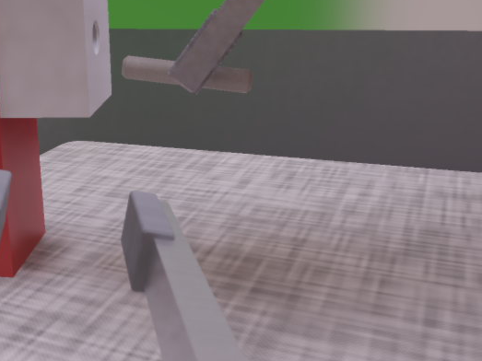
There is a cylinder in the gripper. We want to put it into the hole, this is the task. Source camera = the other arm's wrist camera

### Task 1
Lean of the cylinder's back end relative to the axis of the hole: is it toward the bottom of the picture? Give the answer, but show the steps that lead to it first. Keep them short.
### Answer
Tip at (122, 66)
30 mm back along its center line: (200, 75)
If it were straight, that would be at (201, 64)
The difference has a component of 11.7 px toward the bottom of the picture
At about 2.66 px/mm, that's 11.7 / 2.66 = 4.4 mm
Its back end leans asin(4.4 / 30) = 8° that way, so its tip points toward the top of the picture
So: Yes
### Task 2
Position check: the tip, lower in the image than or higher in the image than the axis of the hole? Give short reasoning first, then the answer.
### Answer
Tip at (122, 66), hole at (96, 37)
Gap along the axis ≈ 10.1 mm
Pushed straight in, it lands at (97, 67)
Its miss has a component of 29.9 px toward the bottom of the picture
Scale that way ≈ 2.59 px/mm
Offset = 29.9 / 2.59 = 11.5 mm
So: Lower
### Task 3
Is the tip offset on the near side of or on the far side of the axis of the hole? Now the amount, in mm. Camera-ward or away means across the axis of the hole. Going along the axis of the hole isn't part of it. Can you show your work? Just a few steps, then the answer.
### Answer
Tip at (122, 66), hole at (96, 37)
Gap along the axis ≈ 10.1 mm
Pushed straight in, it lands at (97, 67)
Its miss has a component of 0.4 px to the far side
Scale that way ≈ 0.53 px/mm
Offset = 0.4 / 0.53 = 0.8 mm
So: Far side, 0.8 mm
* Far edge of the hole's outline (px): (99, 37)
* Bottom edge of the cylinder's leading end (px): (121, 73)
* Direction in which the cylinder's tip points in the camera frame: [-0.97, -0.15, 0.18]
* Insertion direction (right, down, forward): [-0.97, -0.01, 0.25]
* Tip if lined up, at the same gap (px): (121, 36)
